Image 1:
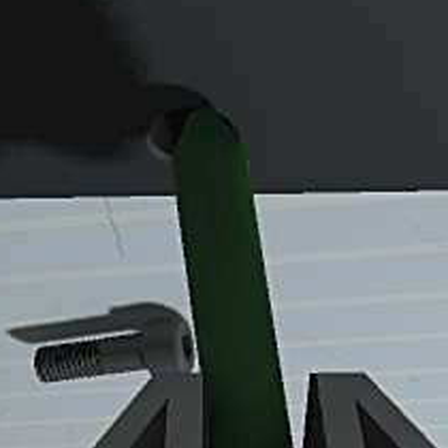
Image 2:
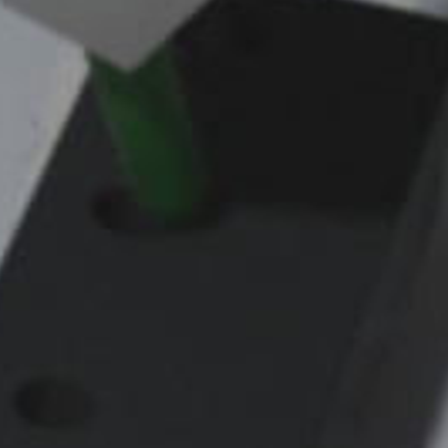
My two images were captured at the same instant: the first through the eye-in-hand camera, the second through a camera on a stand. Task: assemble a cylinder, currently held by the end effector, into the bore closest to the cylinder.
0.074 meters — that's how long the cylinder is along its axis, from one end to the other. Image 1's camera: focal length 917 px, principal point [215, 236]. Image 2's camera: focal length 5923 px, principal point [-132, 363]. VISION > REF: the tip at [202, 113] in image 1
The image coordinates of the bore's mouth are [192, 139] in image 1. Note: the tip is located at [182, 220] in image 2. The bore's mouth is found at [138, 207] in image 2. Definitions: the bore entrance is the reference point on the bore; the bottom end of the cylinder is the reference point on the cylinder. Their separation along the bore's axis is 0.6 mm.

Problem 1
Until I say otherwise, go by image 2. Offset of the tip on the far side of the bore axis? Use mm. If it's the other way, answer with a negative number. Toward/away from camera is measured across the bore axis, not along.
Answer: -2

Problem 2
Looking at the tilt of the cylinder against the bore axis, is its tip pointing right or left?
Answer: right

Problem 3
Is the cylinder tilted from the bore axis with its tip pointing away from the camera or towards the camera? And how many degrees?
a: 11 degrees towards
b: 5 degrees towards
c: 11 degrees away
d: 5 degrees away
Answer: d

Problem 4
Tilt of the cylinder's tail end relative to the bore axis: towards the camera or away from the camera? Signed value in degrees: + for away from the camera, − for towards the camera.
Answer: -5
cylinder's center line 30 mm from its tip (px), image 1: [244, 396]
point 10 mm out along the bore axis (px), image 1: [190, 213]
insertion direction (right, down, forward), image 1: [0.00, -0.84, 0.54]
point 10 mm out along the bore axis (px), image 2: [148, 130]
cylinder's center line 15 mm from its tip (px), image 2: [145, 111]
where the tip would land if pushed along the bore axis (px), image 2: [181, 225]
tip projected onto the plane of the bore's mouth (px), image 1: [202, 109]

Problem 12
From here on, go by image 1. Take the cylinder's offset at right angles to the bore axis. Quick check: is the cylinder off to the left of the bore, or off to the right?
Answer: It's off to the right.
